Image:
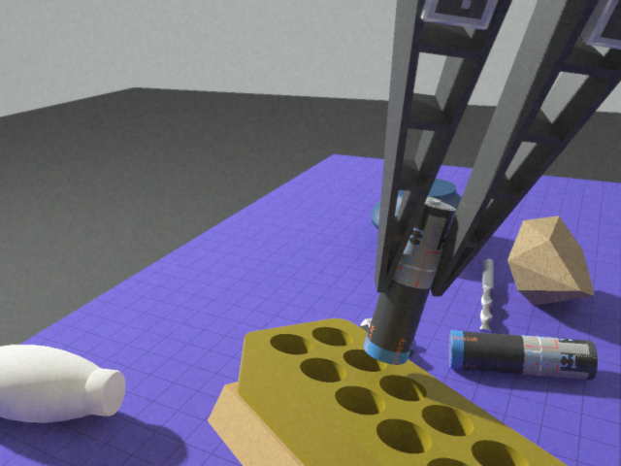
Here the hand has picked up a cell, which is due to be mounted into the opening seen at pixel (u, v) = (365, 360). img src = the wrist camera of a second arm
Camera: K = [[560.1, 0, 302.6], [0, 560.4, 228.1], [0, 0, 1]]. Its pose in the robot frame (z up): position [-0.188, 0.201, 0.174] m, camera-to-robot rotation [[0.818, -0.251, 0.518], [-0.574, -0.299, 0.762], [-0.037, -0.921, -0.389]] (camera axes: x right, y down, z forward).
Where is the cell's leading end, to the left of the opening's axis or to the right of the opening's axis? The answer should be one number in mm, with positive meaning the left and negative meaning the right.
-7.5
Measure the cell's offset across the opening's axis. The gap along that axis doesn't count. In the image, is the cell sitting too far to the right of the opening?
Yes
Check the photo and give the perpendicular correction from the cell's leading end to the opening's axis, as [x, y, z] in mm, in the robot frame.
[-1.0, 9.2, 0.2]
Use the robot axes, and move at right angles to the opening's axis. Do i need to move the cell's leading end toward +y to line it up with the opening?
Yes
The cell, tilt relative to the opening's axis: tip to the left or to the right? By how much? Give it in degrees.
5 deg left
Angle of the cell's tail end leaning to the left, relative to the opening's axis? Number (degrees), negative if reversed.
-5
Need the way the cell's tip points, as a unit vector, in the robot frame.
[-0.31, 0.04, -0.95]
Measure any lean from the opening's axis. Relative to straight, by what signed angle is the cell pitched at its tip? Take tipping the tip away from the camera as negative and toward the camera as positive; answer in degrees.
+2°
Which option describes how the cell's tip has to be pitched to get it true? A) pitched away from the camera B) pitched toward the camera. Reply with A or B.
A
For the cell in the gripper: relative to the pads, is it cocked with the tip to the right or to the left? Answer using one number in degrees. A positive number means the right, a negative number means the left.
-7
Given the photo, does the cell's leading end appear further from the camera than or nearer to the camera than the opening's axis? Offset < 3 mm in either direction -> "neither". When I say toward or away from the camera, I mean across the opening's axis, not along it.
Nearer
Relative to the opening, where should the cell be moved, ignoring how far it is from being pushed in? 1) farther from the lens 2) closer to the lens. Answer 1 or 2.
1
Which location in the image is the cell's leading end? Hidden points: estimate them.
[385, 353]
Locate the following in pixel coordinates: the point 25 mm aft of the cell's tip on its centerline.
[402, 297]
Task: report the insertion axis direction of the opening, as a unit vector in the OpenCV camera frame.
[-0.15, 0.95, 0.26]
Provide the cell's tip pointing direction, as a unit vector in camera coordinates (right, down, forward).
[-0.24, 0.94, 0.24]
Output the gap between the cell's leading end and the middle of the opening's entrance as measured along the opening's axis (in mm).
7.6
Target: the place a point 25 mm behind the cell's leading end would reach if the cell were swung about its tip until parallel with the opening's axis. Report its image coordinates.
[397, 297]
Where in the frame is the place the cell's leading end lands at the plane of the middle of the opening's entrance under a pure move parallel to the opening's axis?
[381, 370]
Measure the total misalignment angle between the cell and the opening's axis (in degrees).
5
